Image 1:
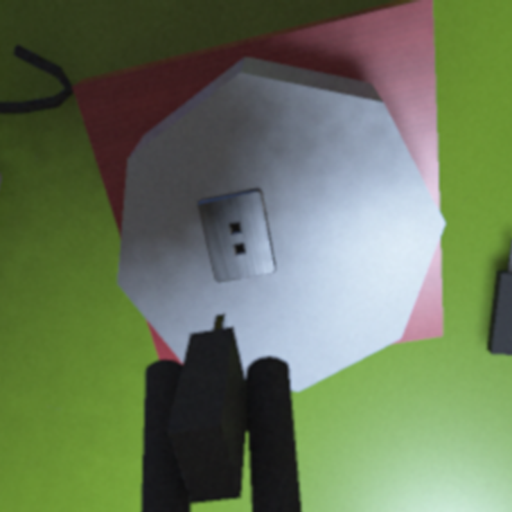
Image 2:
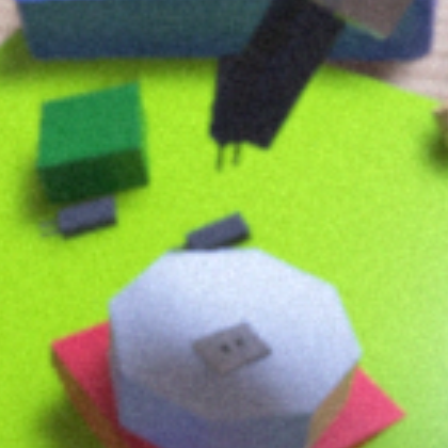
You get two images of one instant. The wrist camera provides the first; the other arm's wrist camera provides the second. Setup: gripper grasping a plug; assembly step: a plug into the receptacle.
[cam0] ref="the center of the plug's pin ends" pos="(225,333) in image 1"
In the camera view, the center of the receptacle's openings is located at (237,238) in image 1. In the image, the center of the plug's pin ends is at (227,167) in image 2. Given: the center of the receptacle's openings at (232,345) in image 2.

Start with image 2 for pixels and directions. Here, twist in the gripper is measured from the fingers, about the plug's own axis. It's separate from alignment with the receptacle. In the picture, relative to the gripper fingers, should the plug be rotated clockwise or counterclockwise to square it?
It should be rotated clockwise.

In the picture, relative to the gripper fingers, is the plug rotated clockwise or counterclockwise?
It's rotated counterclockwise.

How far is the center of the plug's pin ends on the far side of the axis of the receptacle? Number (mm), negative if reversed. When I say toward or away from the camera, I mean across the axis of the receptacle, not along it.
-3

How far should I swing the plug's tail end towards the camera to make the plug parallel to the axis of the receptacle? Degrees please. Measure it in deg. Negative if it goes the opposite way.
0

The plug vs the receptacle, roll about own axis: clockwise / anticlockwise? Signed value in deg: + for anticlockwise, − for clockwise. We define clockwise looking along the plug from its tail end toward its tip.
0

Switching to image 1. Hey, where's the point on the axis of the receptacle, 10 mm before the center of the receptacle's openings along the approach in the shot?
(234,255)

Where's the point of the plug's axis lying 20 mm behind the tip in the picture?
(213,409)

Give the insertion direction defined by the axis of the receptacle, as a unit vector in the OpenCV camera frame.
[0.08, -0.60, 0.80]

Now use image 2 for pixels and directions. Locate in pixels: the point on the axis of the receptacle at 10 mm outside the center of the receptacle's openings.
(236,320)

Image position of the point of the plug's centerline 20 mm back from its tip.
(238,99)

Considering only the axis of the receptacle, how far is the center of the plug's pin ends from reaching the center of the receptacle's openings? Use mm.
63 mm

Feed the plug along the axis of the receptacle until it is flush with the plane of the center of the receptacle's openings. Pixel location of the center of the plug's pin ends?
(202,347)

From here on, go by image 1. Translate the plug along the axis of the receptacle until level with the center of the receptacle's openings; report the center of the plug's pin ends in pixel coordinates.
(244,200)
